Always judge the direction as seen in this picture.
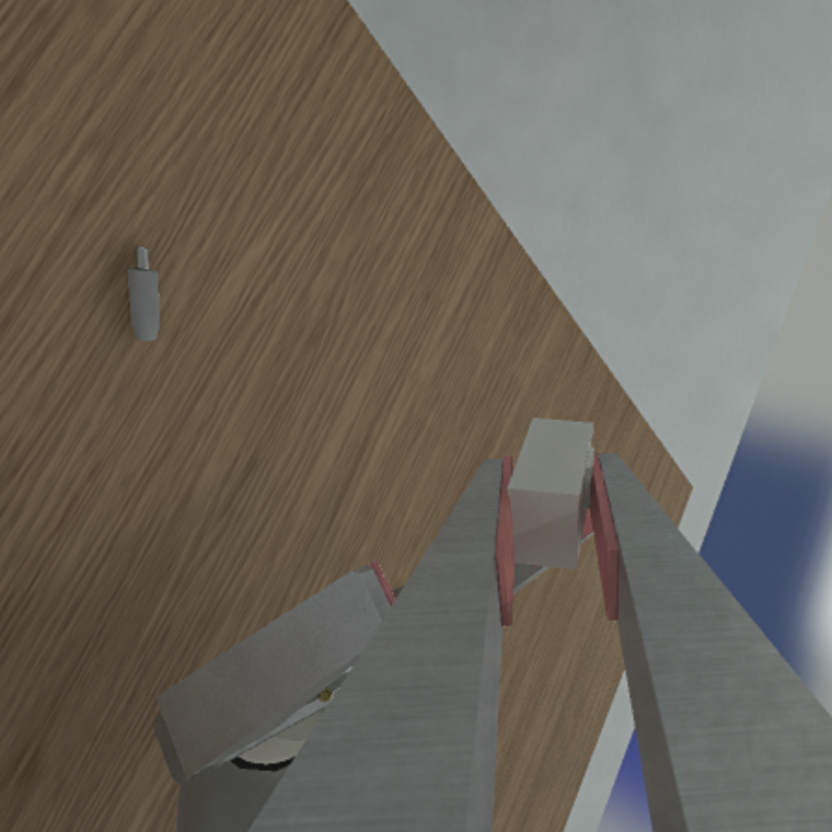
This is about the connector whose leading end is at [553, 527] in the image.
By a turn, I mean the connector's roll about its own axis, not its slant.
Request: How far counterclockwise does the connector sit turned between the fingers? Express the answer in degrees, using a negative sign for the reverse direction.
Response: -11.1
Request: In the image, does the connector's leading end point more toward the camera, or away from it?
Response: away
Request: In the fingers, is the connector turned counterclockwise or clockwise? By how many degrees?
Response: clockwise, 11.1 degrees
